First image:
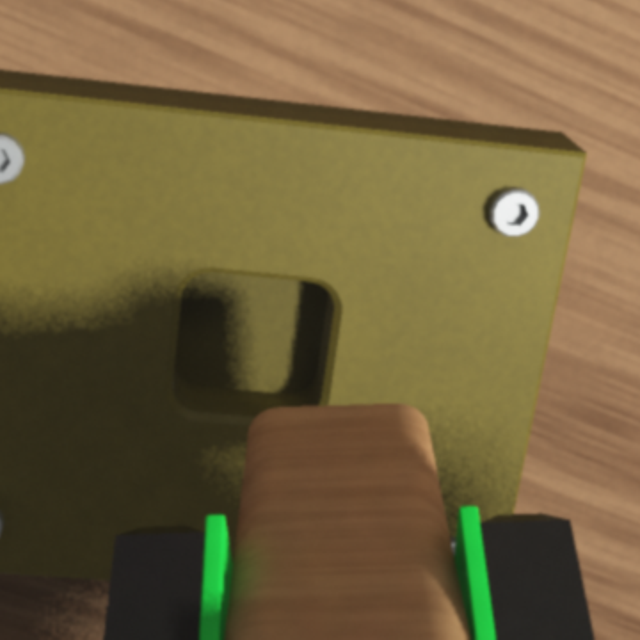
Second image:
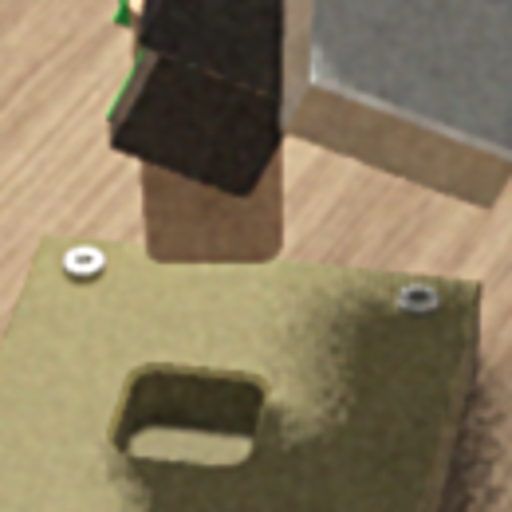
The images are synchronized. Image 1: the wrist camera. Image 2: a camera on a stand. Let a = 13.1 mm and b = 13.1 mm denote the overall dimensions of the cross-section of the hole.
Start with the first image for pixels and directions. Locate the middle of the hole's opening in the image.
(253, 350)

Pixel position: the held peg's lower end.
(340, 486)

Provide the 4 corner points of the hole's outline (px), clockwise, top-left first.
(184, 272), (338, 287), (318, 425), (169, 412)

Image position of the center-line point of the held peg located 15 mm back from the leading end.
(345, 616)

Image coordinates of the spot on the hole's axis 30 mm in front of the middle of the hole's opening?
(263, 550)

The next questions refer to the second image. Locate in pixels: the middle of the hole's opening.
(189, 412)

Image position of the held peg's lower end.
(215, 218)

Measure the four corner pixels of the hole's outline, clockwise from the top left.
(137, 363), (269, 378), (243, 464), (107, 448)

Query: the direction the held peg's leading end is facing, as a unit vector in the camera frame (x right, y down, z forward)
[0.02, 0.65, 0.76]

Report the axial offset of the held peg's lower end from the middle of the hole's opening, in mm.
18.6 mm

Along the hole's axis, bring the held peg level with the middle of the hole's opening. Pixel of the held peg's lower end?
(219, 375)

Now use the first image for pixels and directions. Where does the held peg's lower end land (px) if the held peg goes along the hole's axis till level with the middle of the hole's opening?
(320, 374)

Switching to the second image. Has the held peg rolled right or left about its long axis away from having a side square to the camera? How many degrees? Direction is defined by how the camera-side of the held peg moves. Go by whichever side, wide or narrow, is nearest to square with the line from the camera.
left, 3.4 degrees

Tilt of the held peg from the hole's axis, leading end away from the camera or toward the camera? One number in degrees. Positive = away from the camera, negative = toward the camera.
4.1

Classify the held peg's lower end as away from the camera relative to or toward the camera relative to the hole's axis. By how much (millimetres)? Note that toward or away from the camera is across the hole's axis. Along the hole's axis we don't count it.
away, 5.6 mm

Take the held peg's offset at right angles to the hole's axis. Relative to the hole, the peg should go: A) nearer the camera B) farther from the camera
A

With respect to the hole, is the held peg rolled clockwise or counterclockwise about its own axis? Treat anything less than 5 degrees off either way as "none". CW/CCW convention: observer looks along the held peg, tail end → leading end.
counterclockwise

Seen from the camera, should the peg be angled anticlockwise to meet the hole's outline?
No

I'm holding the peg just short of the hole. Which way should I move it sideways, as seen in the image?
Left.

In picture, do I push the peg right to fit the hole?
No

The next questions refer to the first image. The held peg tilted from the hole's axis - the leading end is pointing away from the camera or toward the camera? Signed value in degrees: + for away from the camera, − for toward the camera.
0.8

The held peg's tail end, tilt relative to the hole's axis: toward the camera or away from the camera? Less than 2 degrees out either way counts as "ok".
ok

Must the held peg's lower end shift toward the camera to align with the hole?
yes
